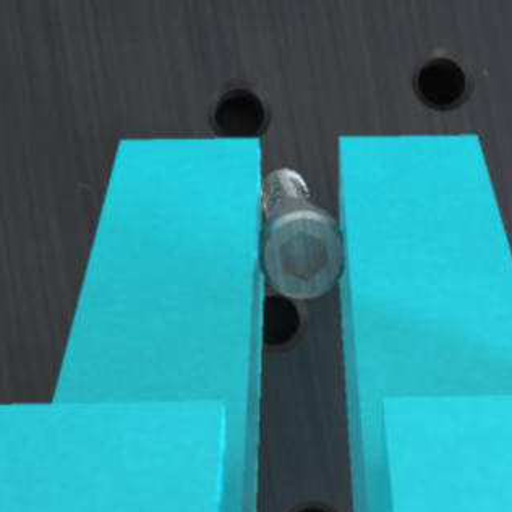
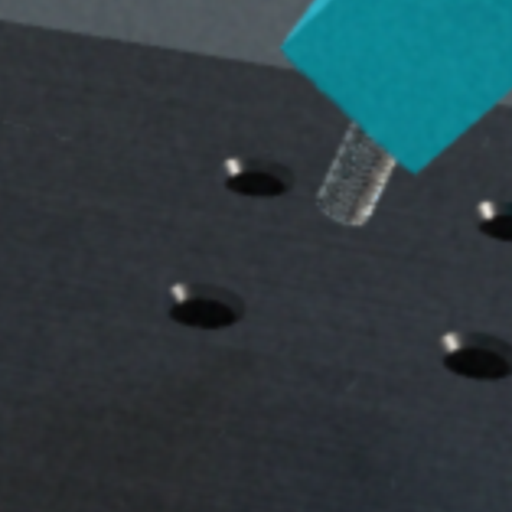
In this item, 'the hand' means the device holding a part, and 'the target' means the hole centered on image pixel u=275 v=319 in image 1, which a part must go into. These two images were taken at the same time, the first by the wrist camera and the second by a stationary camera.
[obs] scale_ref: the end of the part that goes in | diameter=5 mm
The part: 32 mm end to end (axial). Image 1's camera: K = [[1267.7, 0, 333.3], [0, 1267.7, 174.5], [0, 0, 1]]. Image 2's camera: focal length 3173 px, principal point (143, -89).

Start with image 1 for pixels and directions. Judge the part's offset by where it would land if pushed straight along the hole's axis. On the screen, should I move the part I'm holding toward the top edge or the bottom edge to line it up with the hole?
bottom
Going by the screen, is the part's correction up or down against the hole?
The correction is down on the screen.
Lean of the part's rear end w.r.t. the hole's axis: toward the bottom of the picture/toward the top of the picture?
Down
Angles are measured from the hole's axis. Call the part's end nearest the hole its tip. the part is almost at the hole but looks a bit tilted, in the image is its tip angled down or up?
its tip is angled up.
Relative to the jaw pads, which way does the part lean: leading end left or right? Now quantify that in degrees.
4° left
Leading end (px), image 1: (282, 190)
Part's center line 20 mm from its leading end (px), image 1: (294, 228)
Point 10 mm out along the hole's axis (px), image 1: (280, 319)
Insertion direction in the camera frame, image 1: [-0.10, 0.12, 0.99]
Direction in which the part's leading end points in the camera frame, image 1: [-0.10, -0.17, 0.98]
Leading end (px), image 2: (342, 208)
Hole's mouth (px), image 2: (477, 355)
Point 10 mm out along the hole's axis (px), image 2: (490, 259)
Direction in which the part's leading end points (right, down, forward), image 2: [-0.33, 0.81, 0.49]
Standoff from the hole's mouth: 11 mm
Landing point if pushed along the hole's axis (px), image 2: (330, 313)
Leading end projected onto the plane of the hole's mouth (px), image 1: (276, 200)
